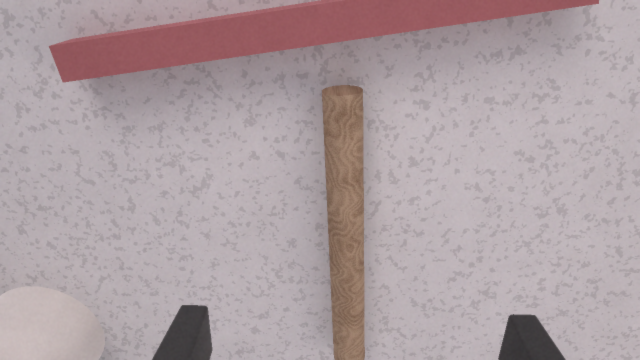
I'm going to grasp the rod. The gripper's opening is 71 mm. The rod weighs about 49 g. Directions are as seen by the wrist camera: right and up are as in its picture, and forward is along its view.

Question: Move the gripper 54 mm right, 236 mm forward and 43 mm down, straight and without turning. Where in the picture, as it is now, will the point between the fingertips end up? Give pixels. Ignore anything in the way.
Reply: [404, 287]

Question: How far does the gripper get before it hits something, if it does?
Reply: About 198 mm
